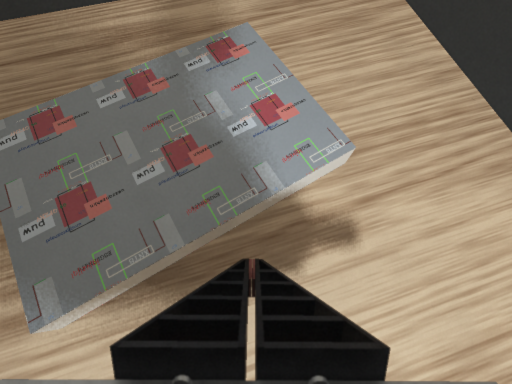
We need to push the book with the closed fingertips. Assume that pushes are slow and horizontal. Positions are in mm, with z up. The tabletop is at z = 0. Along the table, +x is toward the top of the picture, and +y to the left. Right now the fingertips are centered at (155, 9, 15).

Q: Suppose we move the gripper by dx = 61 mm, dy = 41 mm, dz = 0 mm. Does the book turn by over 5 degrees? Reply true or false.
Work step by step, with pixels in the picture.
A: The push goes from (252, 267) to (185, 164).
In the picture, it goes mostly up.
The center of mass is at (171, 147). Projected to the push's height, it's at (169, 143).
The push's line passes through the center of mass.
Pushing up, through the center of mass, slides it with almost no turn.
Answer: false
